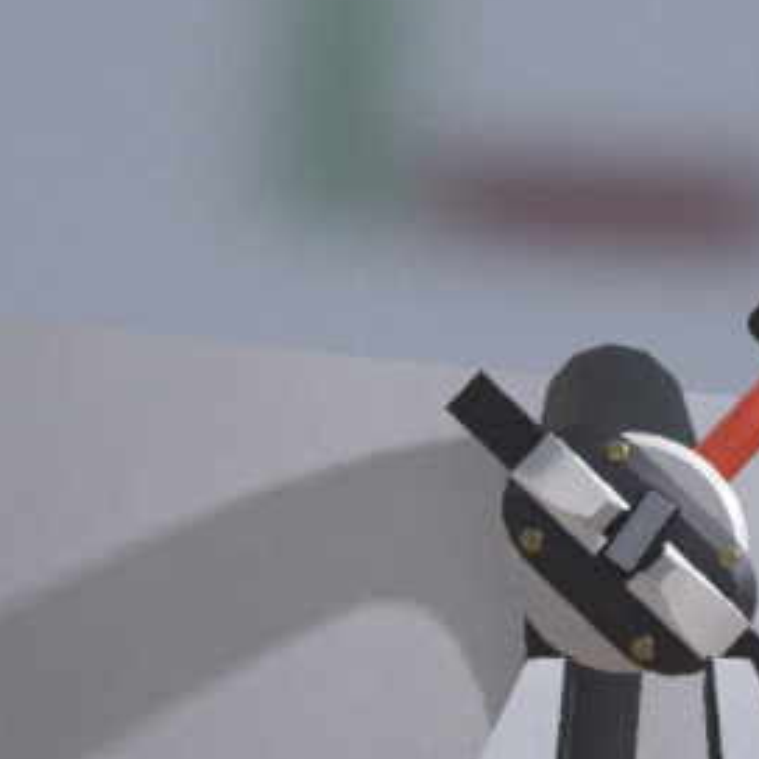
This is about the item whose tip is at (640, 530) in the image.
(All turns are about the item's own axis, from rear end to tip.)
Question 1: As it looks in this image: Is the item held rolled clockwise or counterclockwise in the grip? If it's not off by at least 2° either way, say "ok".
Counterclockwise
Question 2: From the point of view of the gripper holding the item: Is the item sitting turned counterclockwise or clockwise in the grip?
Clockwise
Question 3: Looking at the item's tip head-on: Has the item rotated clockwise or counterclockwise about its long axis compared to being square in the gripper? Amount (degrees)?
Counterclockwise, 8°
